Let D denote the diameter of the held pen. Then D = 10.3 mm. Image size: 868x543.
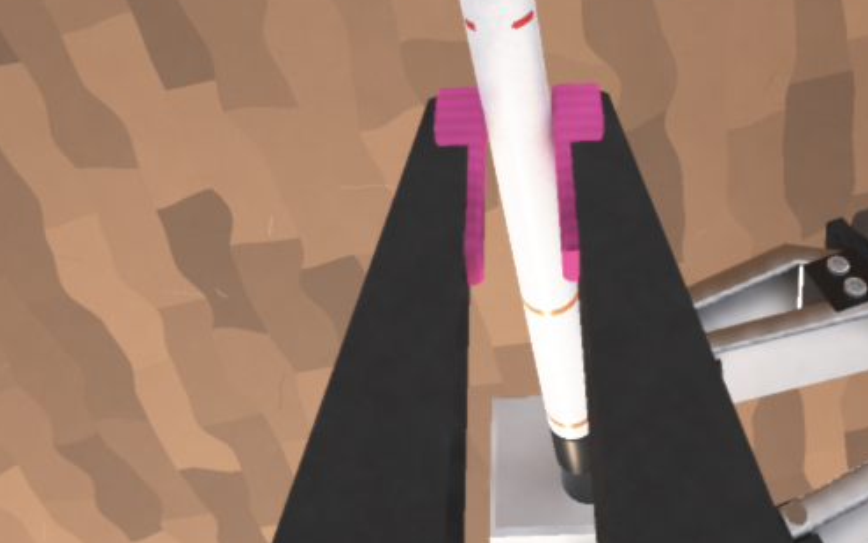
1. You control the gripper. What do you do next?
Tilt the held pen's tail end 6° right, pivoting on its leading end. Move the held pen 2.0 mm right and 1.1 mm towards the camera. Then guide it straight in.
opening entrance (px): [588, 475]
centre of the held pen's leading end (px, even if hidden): [579, 453]
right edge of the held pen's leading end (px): [599, 453]
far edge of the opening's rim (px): [589, 447]
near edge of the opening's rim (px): [588, 504]
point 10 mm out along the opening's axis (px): [589, 449]
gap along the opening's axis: 6.5 mm
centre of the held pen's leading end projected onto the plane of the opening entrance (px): [579, 470]
